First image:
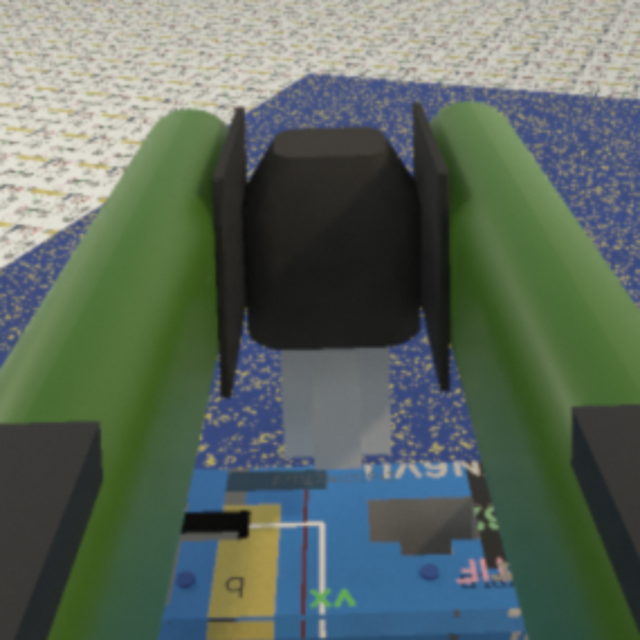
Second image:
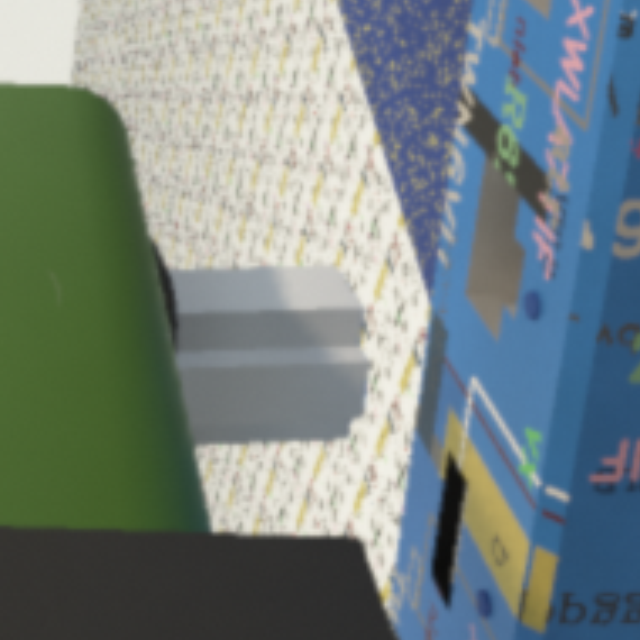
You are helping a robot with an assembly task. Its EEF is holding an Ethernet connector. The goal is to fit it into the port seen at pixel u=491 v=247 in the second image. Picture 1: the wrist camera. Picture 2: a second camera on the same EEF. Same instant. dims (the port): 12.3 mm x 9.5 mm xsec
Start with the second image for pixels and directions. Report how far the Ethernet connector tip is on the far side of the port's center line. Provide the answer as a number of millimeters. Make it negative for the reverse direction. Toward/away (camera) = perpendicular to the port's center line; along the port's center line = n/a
+5
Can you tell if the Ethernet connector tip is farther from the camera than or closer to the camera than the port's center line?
farther
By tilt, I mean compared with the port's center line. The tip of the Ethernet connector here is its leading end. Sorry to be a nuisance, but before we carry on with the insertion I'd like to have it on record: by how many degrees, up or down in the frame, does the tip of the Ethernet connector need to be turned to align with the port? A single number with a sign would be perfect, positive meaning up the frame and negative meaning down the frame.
-1.7°
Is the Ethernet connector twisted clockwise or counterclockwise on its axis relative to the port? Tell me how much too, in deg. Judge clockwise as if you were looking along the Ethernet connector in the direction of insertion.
0.2° counterclockwise
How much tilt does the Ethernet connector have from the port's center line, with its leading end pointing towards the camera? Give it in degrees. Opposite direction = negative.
-2.8
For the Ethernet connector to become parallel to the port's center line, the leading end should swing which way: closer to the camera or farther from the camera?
closer
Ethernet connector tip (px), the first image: (337, 437)
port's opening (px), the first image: (422, 519)
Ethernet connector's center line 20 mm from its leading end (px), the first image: (333, 277)
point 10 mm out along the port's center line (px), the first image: (421, 439)
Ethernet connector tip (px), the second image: (344, 351)
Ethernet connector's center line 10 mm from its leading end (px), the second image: (218, 355)
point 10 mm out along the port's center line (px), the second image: (362, 246)
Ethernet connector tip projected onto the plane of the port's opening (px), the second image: (473, 351)
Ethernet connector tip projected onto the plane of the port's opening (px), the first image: (339, 518)
